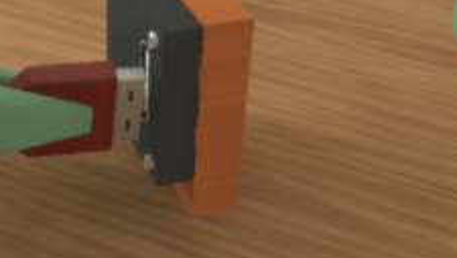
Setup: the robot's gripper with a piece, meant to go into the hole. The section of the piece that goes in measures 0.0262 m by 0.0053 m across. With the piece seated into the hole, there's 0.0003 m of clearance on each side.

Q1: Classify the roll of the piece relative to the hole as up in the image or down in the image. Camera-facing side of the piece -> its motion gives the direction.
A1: Down

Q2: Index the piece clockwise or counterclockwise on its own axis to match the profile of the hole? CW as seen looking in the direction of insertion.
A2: Counterclockwise

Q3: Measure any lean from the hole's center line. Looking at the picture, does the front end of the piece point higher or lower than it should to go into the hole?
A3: lower

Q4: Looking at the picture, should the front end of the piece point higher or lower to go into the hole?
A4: higher

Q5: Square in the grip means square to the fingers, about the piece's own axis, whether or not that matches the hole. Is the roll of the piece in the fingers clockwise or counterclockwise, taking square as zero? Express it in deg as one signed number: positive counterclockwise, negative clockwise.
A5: -25

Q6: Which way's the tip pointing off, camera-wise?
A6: Toward the camera.

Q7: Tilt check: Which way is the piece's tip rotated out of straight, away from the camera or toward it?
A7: The tip is rotated 3° toward the camera.

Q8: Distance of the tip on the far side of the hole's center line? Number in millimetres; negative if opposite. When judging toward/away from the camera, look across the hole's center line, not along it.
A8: -4

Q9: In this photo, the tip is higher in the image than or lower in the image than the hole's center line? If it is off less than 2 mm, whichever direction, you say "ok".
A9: Lower

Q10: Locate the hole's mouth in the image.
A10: (144, 82)

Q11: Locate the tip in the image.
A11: (140, 103)

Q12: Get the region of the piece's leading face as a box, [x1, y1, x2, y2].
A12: [135, 66, 146, 139]

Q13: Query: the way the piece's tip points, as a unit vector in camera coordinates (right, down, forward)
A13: [0.98, -0.07, 0.16]

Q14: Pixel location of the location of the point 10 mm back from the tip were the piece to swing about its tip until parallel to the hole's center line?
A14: (108, 109)

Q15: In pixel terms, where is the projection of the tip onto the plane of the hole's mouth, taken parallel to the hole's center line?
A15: (151, 102)
